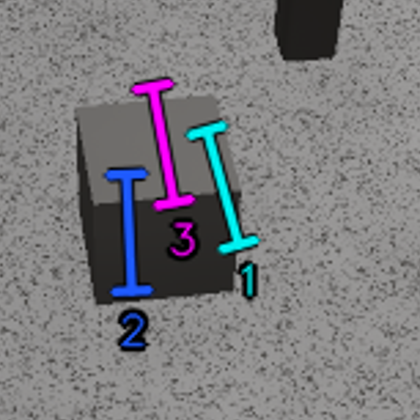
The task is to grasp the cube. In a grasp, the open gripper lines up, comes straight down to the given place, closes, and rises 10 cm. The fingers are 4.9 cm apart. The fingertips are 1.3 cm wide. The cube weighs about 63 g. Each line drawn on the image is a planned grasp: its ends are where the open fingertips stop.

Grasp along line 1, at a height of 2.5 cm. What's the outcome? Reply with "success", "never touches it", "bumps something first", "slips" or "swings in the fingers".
success
